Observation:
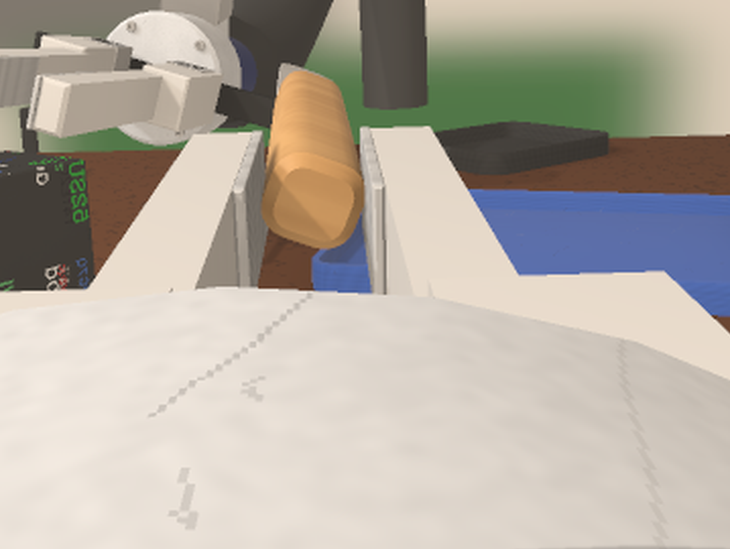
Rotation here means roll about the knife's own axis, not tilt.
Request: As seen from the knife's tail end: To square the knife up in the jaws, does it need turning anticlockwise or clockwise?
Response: Anticlockwise
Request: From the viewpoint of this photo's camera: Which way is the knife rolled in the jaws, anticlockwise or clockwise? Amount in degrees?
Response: Clockwise, 22°
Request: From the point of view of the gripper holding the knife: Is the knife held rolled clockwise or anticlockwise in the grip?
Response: Clockwise
